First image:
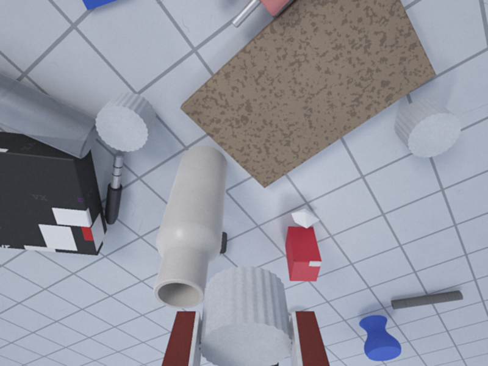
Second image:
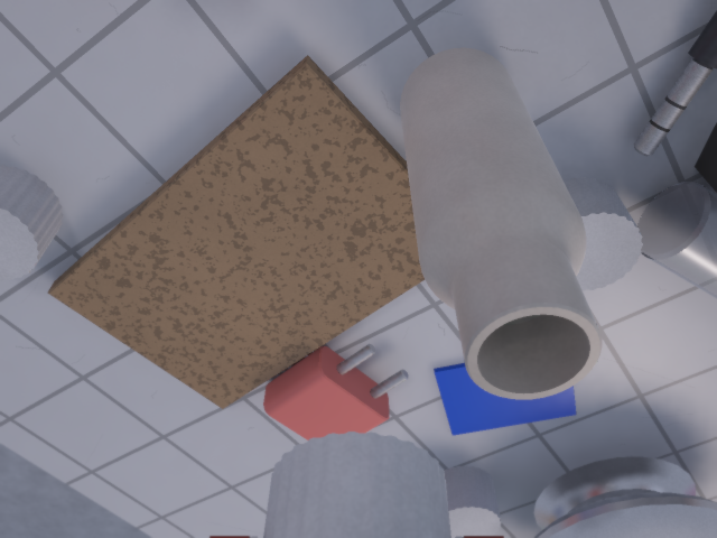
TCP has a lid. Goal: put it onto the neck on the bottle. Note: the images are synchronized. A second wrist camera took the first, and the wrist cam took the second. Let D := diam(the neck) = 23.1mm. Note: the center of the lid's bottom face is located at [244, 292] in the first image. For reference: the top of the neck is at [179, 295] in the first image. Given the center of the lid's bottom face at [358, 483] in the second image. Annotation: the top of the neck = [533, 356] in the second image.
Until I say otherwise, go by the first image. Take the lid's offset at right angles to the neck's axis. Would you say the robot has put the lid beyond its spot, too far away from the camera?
No
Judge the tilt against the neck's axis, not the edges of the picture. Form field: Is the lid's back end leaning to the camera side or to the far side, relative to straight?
The back end leans 2.7° to the camera side.
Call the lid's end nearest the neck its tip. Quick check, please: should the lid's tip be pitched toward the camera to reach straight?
Yes
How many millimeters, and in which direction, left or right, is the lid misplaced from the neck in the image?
26.8 mm, right
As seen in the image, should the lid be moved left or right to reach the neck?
Left
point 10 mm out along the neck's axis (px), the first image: [174, 316]
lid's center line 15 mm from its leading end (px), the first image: [245, 330]
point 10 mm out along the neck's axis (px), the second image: [547, 402]
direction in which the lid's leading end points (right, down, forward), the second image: [0.02, -0.64, 0.77]
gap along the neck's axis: 11.3 mm
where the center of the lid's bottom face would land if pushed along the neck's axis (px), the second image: [358, 430]
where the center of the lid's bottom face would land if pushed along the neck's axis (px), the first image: [244, 267]
